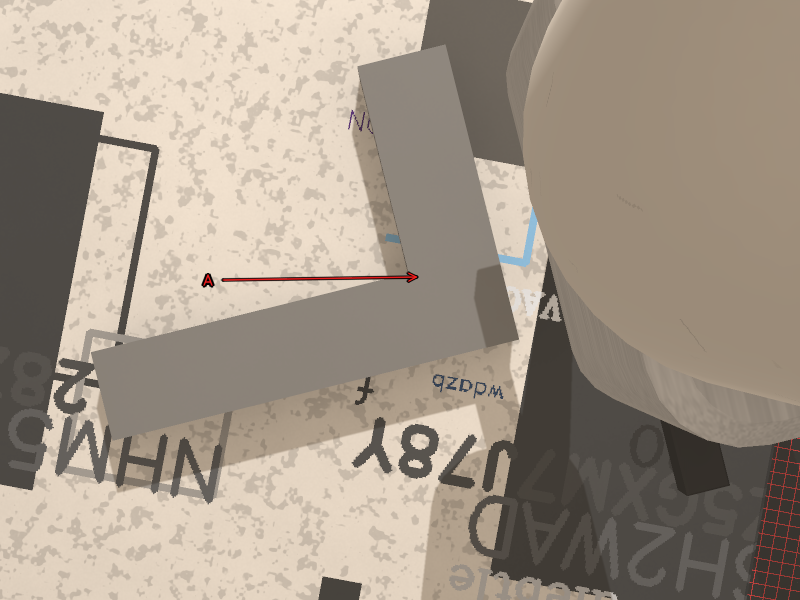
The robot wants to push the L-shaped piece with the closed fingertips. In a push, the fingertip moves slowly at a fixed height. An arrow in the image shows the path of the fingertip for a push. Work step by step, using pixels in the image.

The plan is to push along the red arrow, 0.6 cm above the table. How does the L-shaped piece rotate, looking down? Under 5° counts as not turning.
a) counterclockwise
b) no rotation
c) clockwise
Center of mass: (347, 283)
Path: (222, 280) to (416, 277)
Looking along the push, its line passes 0.1 cm left of the center of mass.
That leaves almost no lever to turn it.
Answer: b
